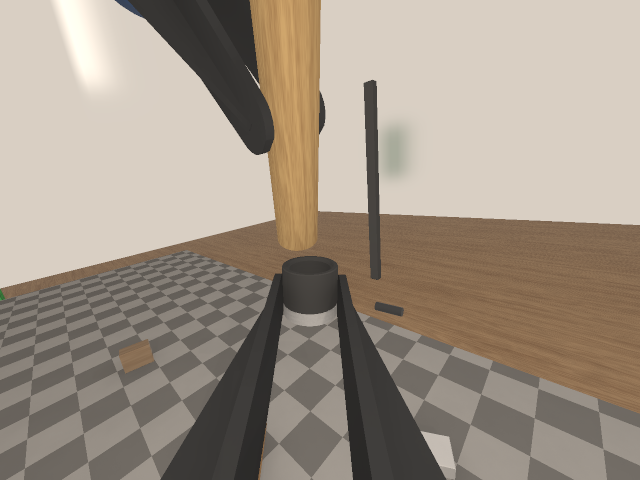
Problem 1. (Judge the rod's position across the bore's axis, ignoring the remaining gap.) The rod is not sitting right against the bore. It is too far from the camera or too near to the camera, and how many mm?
Too far from the camera, by 7 mm.
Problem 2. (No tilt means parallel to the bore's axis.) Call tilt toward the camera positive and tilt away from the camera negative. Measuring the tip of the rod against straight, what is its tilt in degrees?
-25°
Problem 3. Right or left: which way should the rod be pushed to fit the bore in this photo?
It should be pushed to the right.
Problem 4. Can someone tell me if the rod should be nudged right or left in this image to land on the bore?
It should be nudged right.
